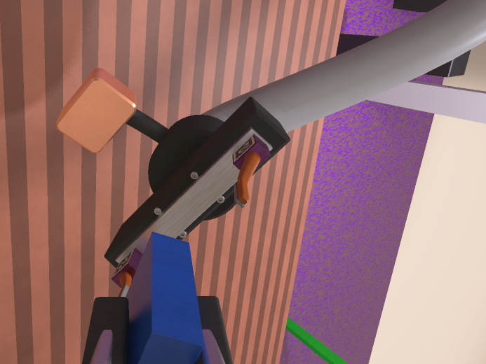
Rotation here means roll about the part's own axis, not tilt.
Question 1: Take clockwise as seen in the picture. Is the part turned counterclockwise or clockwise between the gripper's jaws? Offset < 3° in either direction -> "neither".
Clockwise
